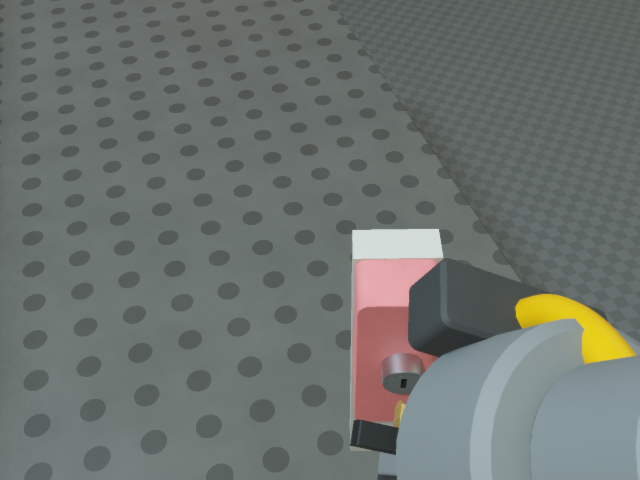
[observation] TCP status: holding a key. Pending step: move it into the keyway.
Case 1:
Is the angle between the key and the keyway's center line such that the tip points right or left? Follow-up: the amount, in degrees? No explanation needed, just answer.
Right, 10°
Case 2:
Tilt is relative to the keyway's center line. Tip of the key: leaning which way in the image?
Right
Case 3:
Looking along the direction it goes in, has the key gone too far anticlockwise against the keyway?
No
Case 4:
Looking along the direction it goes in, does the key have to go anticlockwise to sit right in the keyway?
Yes
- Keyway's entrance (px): x=403, y=383
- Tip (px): x=400, y=401
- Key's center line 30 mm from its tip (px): x=393, y=461
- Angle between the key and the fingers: 71°
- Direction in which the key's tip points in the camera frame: [0.18, -0.73, 0.66]
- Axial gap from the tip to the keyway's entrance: 9.8 mm
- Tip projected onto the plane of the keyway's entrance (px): x=398, y=383
